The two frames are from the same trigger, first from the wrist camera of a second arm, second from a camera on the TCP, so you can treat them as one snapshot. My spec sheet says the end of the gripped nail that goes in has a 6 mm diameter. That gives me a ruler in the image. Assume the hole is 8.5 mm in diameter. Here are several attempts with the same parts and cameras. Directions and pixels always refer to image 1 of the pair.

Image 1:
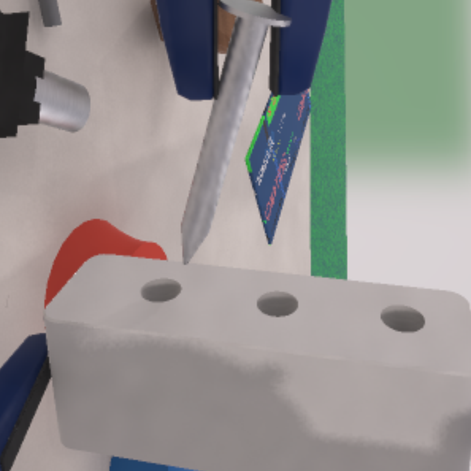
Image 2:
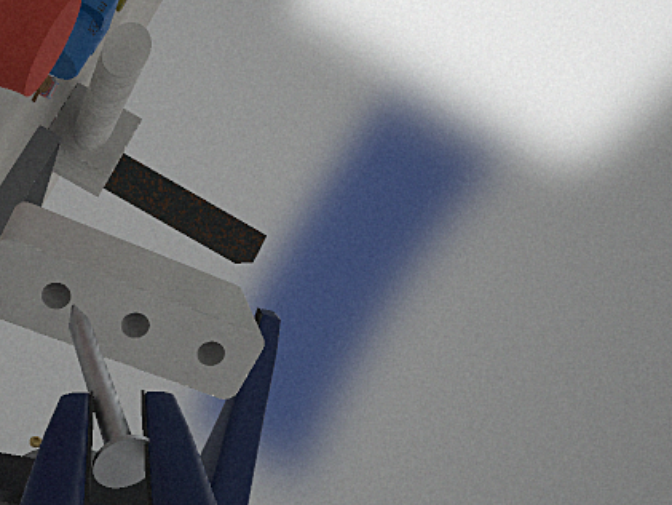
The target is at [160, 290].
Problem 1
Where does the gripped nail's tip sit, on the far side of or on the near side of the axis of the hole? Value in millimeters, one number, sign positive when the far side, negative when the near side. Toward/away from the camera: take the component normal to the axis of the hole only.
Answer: 0.1

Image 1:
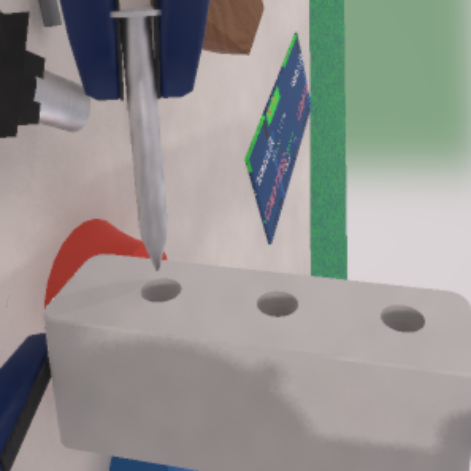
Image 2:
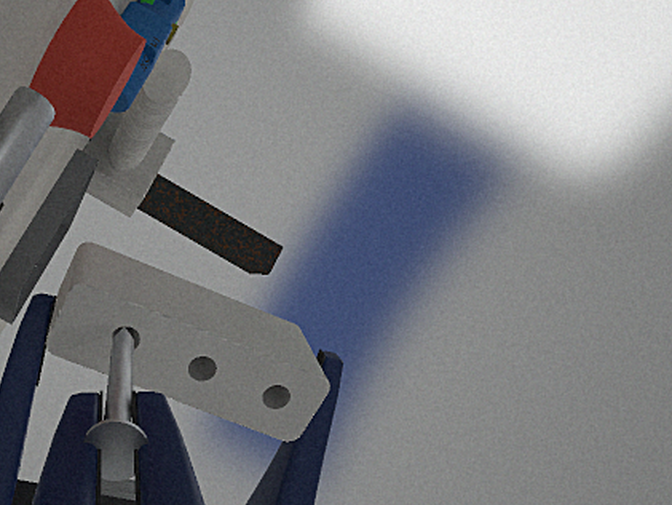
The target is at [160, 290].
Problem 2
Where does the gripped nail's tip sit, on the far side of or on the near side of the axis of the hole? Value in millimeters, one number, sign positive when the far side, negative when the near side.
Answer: 4.7

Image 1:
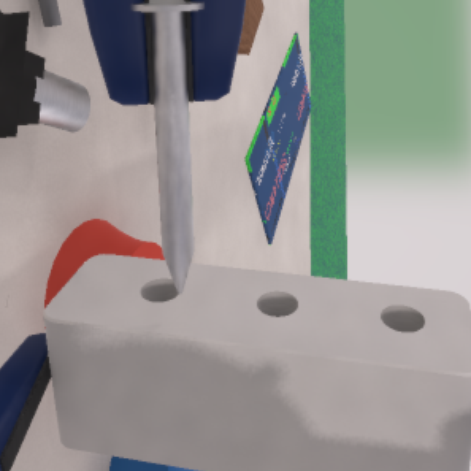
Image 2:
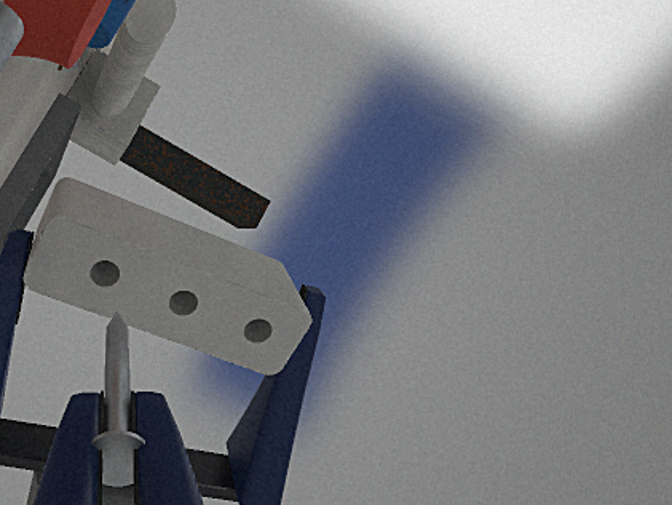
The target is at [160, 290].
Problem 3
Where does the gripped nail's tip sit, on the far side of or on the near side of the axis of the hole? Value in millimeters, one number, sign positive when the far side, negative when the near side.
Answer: -9.4
